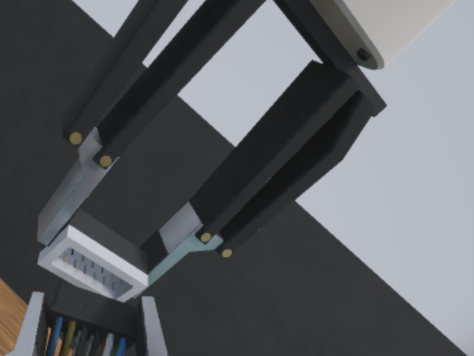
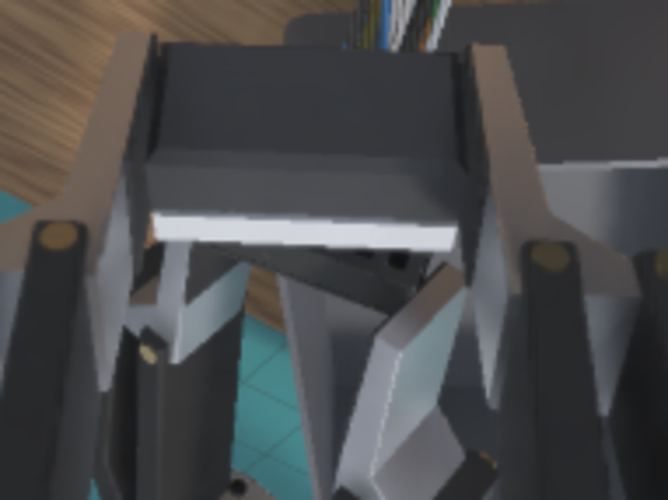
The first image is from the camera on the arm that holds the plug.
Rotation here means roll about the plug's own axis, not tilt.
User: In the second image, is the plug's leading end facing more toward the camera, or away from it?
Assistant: toward

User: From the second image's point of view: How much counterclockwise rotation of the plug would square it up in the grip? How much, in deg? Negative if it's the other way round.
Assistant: -19

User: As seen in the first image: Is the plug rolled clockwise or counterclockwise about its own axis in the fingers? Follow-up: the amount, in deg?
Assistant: clockwise, 19°

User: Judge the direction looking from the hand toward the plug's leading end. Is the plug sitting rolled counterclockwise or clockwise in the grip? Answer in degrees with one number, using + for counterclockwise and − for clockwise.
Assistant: -19

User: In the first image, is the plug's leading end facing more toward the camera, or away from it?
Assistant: away
